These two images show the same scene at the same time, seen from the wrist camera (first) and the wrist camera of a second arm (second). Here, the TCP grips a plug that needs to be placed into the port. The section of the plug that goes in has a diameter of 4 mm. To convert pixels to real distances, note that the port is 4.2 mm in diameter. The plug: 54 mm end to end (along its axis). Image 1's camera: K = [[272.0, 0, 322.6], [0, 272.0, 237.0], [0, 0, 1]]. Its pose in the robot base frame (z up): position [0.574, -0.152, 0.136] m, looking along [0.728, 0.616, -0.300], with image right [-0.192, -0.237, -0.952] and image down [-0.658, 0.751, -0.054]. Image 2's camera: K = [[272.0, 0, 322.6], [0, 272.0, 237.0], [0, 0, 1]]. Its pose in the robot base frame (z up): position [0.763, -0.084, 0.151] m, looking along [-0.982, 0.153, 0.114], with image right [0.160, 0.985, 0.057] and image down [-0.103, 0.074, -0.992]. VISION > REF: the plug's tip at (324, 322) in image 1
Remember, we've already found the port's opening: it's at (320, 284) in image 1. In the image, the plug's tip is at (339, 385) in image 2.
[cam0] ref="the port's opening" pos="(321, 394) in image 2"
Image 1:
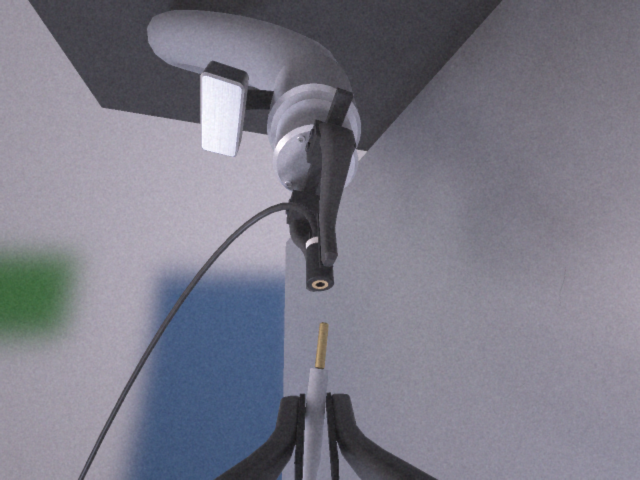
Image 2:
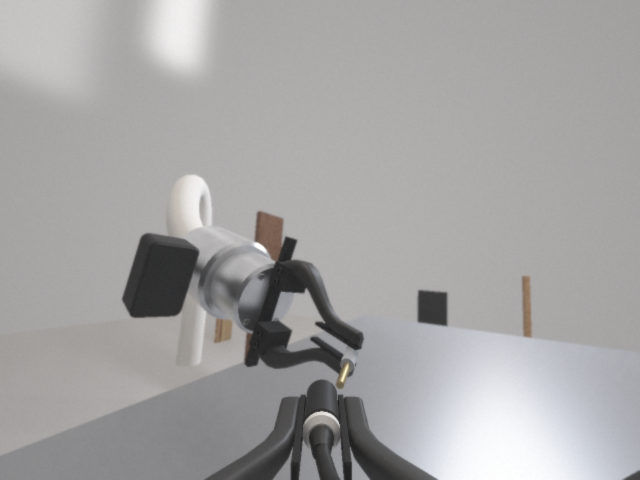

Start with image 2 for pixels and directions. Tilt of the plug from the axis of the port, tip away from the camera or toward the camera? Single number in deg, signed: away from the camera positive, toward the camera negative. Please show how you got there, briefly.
Tip at (339, 385)
30 mm back along its center line: (351, 354)
If it were straight, that would be at (336, 356)
The difference has a component of 2.8 px toward the camera
At about 1.77 px/mm, that's 2.8 / 1.77 = 1.6 mm
Its back end leans asin(1.6 / 30) = 3° that way, so its tip points away from the camera
Answer: 3

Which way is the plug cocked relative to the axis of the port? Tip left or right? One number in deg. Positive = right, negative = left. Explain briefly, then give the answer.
Tip at (339, 385)
30 mm back along its center line: (351, 354)
If it were straight, that would be at (336, 356)
The difference has a component of 14.9 px right
At about 1.77 px/mm, that's 14.9 / 1.77 = 8.4 mm
Its back end leans asin(8.4 / 30) = 16° that way, so its tip points left
Answer: -16

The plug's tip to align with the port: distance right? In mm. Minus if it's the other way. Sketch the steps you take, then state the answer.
Tip at (339, 385), port at (321, 394)
Gap along the axis ≈ 13.7 mm
Pushed straight in, it lands at (341, 404)
Its miss has a component of 19.1 px right
Scale that way ≈ 2.46 px/mm
Offset = 19.1 / 2.46 = 7.8 mm
Answer: -7.8

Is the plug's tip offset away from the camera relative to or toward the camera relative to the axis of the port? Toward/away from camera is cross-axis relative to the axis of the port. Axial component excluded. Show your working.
Image 2: tip at (339, 385), port at (321, 394)
Image 1: tip at (324, 322), port at (320, 284)
Let g be the gap along the axis, d the offset away from image 2's camera, and s the offset to the right in image 2
s ≈ 7.8 mm
In image 2 it looks 3.5 mm out along the axis: 0.5 g - 0.86 d + 0.05 s = 3.5
In image 1 it looks 16.3 mm out along the axis: 0.86 g + 0.2 d + 0.48 s = 16.3
Solving: g = 13.6 mm, d = 4.3 mm
Answer: away
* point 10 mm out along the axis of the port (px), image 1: (321, 305)
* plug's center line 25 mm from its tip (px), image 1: (317, 389)
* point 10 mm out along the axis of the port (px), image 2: (322, 381)
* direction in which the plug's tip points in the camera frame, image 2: [-0.28, 0.07, -0.96]
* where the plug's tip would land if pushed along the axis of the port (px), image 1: (322, 294)

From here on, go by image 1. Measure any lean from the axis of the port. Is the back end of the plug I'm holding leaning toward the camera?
No.
